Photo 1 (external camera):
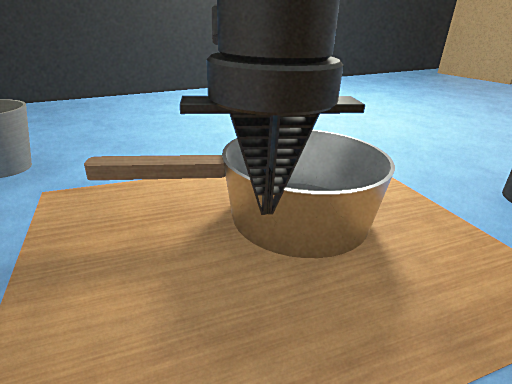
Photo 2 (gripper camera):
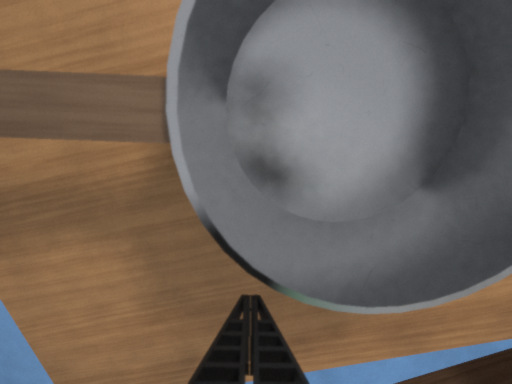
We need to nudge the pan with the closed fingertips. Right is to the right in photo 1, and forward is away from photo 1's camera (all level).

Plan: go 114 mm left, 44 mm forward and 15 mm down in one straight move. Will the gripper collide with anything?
No.
